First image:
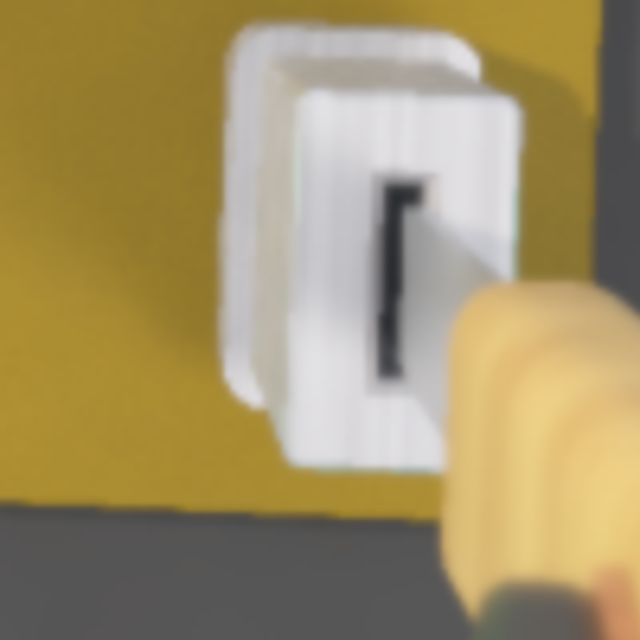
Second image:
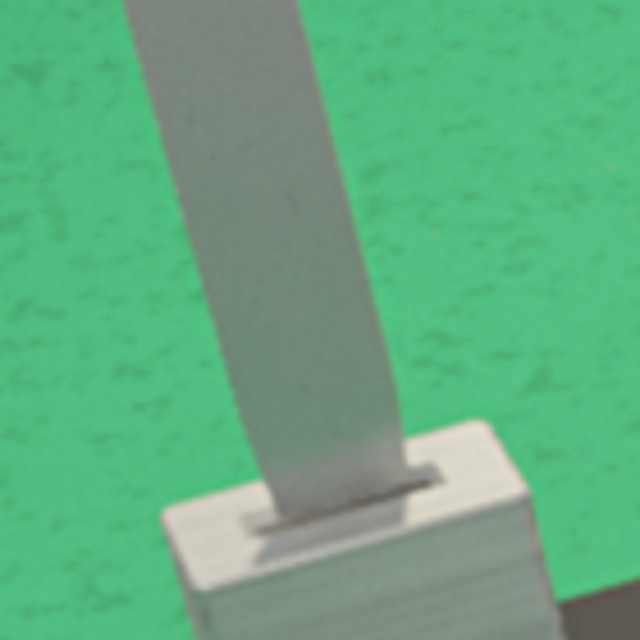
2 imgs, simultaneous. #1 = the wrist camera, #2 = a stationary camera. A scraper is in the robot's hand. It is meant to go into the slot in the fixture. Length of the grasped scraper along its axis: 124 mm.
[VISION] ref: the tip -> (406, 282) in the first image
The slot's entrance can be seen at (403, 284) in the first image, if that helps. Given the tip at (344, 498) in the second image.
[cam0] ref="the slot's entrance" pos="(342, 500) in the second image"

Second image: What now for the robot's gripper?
It's lined up and straight, so guide it straight in.
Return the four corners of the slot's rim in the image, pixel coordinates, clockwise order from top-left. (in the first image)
(385, 183), (428, 185), (421, 384), (378, 382)
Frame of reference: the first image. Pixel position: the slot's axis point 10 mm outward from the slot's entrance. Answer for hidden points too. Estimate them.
(421, 306)
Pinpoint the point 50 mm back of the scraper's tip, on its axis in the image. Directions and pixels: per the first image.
(520, 421)
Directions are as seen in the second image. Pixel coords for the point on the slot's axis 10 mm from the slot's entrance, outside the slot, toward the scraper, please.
(309, 378)
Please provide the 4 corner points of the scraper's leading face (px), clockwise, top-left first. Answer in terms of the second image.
(276, 516), (409, 478), (410, 481), (278, 519)
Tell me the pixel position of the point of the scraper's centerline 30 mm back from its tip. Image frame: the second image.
(242, 120)
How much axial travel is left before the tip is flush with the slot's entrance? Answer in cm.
0.02 cm
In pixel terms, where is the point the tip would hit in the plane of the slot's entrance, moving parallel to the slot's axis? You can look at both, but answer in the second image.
(344, 500)
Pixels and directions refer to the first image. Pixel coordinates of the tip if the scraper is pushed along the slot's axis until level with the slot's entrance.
(406, 282)
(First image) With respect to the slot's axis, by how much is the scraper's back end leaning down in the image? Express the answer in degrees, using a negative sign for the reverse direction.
0
